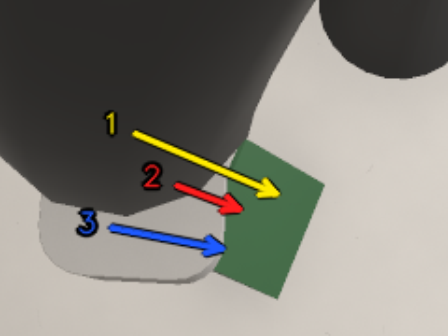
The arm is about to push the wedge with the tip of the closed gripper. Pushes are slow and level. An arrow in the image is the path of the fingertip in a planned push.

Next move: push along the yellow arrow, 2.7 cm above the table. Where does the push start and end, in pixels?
From (135, 133) to (275, 193)

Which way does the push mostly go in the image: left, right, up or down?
right

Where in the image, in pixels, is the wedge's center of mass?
(247, 216)

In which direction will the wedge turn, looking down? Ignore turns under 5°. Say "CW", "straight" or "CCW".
CW
